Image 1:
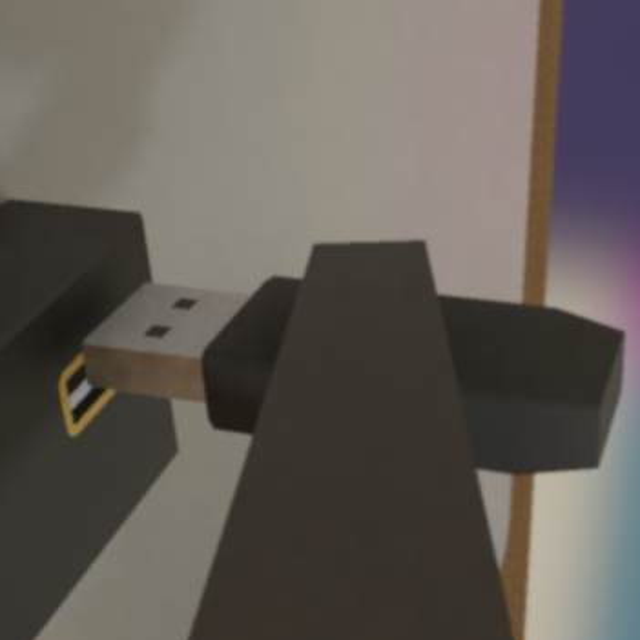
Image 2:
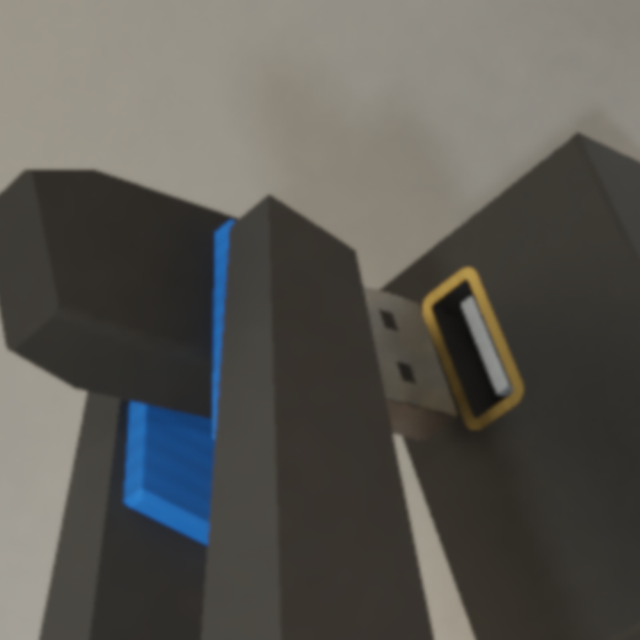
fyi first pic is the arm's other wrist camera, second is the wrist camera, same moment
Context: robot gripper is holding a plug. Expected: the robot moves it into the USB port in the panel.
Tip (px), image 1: [116, 332]
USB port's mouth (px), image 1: [103, 368]
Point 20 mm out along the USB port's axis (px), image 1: [306, 396]
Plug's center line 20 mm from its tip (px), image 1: [326, 360]
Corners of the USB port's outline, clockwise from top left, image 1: [130, 313], [137, 355], [73, 426], [64, 381]
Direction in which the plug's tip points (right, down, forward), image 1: [-0.95, -0.11, 0.28]
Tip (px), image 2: [421, 371]
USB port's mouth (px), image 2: [471, 347]
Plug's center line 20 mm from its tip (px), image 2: [261, 326]
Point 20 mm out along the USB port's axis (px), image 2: [315, 300]
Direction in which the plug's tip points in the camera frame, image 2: [0.72, 0.23, 0.65]
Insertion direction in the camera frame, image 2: [0.72, 0.23, 0.65]
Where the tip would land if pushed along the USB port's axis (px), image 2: [437, 375]
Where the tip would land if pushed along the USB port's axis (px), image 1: [94, 329]
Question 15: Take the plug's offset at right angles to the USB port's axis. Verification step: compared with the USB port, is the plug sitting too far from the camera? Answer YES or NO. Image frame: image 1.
NO
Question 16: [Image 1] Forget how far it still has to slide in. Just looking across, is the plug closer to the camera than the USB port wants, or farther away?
closer
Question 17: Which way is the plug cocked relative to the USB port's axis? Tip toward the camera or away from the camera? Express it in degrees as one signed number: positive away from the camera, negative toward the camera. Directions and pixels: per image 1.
0.0
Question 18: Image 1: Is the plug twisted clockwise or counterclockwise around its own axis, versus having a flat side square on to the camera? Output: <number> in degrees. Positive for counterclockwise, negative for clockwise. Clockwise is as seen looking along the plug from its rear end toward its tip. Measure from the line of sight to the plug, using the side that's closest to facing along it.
31.7
